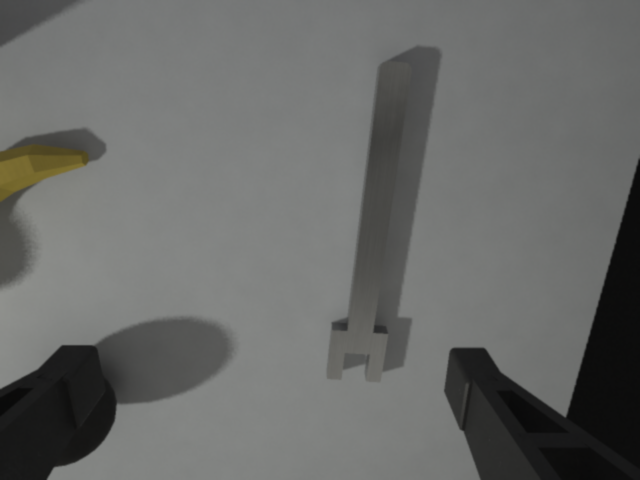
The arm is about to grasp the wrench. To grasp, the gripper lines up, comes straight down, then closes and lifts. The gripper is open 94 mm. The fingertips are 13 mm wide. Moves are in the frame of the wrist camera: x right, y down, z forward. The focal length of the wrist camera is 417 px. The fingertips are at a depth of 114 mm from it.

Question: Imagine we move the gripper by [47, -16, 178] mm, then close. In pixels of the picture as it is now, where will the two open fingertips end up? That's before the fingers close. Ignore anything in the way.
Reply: [301, 267] and [435, 268]

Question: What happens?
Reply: It's held firmly, and lifts cleanly.
